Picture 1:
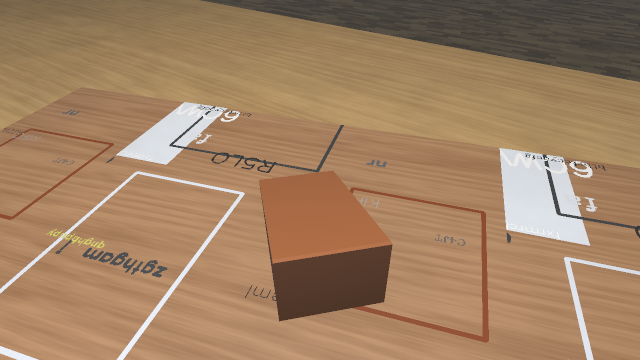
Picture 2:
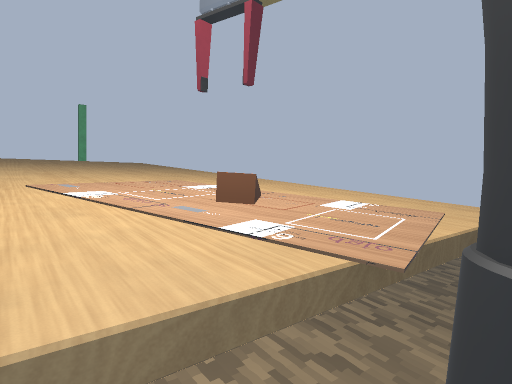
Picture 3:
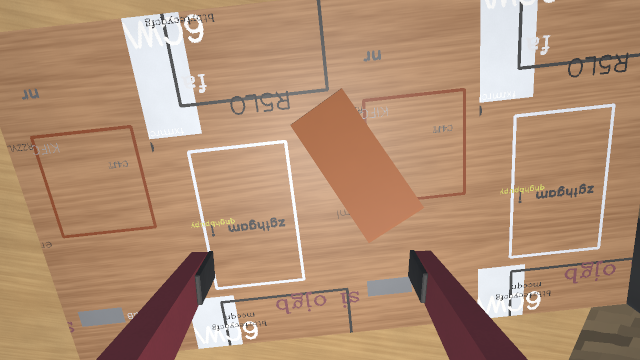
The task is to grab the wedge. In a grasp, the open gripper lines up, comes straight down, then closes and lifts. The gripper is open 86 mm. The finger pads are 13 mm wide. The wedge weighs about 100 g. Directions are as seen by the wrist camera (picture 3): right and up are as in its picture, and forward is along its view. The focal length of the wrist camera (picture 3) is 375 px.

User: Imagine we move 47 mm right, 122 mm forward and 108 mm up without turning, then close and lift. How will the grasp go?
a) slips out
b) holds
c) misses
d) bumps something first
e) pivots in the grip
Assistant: c

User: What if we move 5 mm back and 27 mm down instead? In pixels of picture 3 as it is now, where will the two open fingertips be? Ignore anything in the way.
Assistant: (211, 328) and (411, 326)

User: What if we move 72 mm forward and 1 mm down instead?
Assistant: (246, 239) and (381, 238)

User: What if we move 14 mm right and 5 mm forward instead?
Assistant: (247, 261) and (436, 260)

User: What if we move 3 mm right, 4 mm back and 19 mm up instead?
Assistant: (218, 220) and (417, 220)
